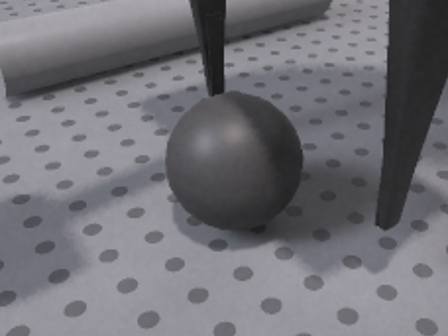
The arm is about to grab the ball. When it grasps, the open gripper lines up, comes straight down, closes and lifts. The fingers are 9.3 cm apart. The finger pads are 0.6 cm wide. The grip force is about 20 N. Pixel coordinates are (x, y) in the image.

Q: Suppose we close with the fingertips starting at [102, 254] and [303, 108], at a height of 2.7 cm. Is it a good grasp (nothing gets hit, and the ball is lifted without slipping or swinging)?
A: Yes
